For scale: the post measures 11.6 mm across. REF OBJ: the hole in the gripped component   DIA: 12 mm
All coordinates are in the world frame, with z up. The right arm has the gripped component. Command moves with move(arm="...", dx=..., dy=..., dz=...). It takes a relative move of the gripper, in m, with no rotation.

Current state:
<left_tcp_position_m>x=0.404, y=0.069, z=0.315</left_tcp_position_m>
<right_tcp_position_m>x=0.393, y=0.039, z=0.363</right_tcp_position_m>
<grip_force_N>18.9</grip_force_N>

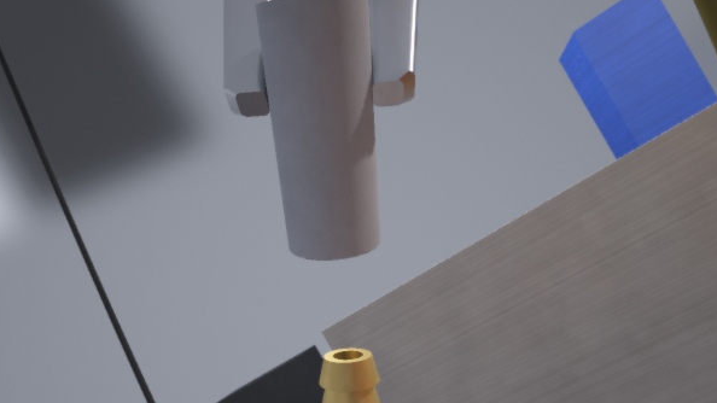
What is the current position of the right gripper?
x=0.393, y=0.039, z=0.363
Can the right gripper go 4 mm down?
move(arm="right", dx=0.000, dy=0.000, dz=-0.004)
